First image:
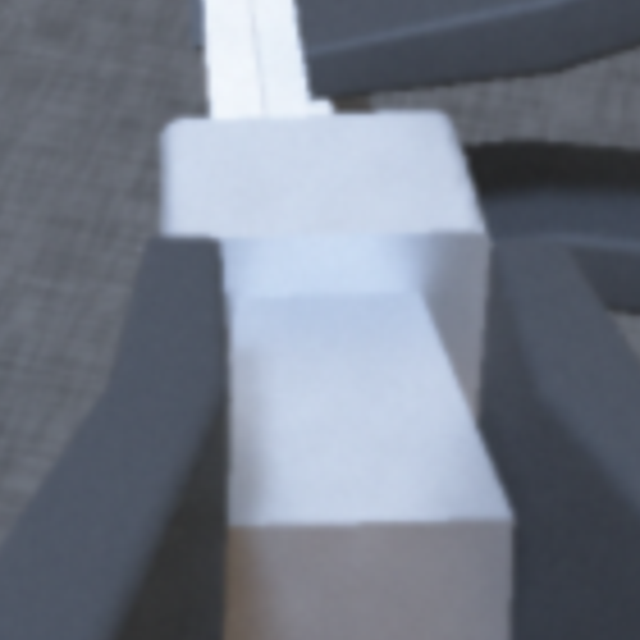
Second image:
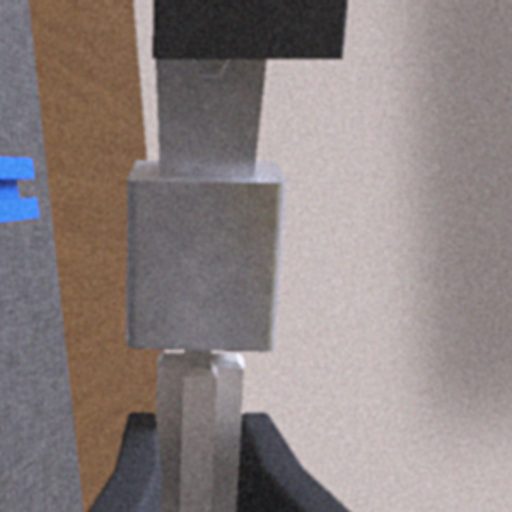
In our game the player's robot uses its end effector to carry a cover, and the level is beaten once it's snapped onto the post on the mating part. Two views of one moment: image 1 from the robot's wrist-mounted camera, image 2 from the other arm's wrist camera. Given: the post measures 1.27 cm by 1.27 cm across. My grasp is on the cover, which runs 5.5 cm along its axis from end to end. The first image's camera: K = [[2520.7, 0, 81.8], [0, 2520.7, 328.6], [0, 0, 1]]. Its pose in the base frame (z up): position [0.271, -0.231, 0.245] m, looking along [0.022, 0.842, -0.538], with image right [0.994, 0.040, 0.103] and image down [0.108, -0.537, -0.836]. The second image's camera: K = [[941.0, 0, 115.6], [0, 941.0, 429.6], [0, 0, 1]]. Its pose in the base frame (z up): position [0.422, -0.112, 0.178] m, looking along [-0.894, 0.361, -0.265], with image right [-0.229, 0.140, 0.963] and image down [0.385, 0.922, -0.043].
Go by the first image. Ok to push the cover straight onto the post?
Yes. It's lined up and straight, so push it straight on.
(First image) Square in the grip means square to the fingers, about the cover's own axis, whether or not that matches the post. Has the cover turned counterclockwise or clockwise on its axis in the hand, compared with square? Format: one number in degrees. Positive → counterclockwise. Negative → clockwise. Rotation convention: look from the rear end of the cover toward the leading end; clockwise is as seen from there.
3
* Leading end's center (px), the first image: (308, 248)
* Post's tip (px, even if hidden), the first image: (305, 224)
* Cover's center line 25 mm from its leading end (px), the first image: (330, 400)
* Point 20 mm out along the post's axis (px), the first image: (322, 337)
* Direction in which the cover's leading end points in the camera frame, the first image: [0.03, -0.41, 0.91]
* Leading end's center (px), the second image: (200, 329)
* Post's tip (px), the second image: (200, 356)
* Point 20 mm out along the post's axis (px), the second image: (205, 220)
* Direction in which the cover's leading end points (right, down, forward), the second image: [0.00, 0.92, 0.39]
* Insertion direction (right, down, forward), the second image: [0.00, 0.92, 0.40]
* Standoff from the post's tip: 0.004 m
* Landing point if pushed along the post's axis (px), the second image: (199, 356)
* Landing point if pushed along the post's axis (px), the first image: (304, 226)
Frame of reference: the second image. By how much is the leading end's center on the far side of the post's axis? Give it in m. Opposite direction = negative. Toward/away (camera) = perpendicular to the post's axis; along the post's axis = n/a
0.000
